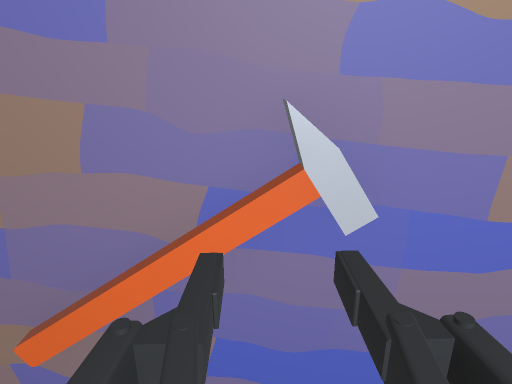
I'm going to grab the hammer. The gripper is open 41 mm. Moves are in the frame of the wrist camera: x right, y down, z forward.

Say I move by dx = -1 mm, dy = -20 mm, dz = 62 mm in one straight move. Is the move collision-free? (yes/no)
yes

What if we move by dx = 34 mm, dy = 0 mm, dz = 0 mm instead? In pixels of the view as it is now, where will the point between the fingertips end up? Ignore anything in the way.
[371, 267]

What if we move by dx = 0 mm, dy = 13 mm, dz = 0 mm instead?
[279, 301]

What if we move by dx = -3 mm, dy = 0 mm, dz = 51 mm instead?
[266, 245]

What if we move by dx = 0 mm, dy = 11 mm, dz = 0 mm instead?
[279, 298]

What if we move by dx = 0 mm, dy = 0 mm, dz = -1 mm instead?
[279, 267]

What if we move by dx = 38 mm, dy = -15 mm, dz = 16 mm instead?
[367, 223]

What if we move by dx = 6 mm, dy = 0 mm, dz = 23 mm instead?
[289, 255]
